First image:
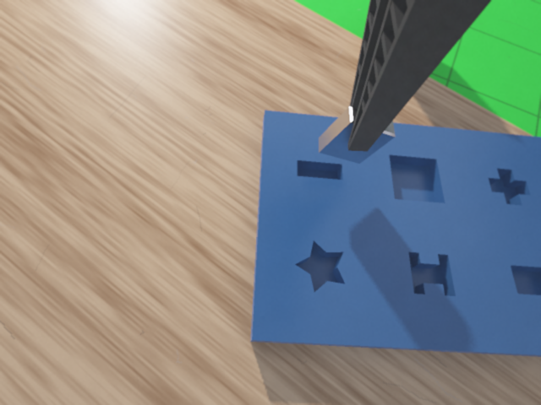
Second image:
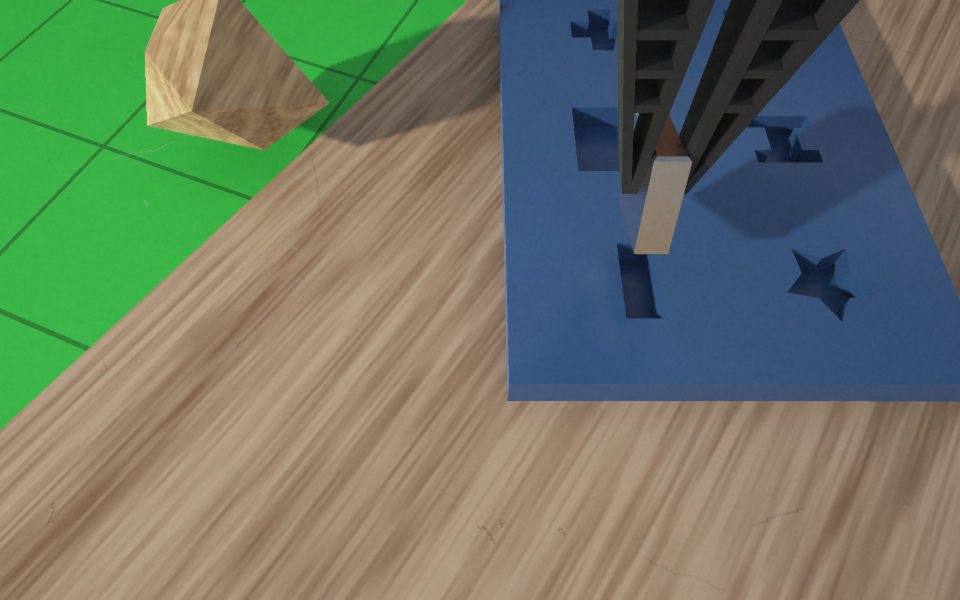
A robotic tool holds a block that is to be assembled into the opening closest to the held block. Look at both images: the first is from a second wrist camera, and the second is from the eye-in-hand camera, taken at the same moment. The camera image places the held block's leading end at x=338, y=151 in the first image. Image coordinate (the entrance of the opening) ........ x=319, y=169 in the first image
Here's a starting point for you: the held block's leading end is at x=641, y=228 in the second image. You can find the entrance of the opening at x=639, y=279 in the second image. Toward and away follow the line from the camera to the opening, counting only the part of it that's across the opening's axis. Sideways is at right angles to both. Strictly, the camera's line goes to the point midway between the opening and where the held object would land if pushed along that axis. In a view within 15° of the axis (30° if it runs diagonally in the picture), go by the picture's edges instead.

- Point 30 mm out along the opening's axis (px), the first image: x=338, y=129
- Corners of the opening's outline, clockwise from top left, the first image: x=297, y=160, x=342, y=164, x=342, y=179, x=296, y=176
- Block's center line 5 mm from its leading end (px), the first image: x=345, y=145
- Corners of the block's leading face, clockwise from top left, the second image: x=621, y=205, x=646, y=205, x=663, y=254, x=636, y=254
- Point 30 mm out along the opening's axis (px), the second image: x=672, y=194
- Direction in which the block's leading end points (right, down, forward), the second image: [-0.02, 0.74, 0.67]
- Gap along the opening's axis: 13.1 mm
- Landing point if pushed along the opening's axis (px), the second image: x=629, y=262
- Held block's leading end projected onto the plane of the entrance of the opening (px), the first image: x=330, y=167
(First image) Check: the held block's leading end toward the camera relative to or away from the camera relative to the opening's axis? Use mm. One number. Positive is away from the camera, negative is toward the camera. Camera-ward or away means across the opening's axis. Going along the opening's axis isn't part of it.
3.4
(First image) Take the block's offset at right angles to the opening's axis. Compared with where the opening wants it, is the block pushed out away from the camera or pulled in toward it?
Pushed out
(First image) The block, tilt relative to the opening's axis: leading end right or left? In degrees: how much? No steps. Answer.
Left, 16 deg
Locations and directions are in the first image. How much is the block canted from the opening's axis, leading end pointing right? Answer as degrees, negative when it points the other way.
-16
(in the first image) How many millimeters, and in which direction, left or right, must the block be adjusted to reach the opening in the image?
3.7 mm, left
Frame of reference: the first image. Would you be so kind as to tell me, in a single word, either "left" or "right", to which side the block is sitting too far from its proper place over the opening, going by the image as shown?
right
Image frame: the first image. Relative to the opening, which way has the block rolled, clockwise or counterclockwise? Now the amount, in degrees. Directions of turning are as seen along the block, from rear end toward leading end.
0 deg
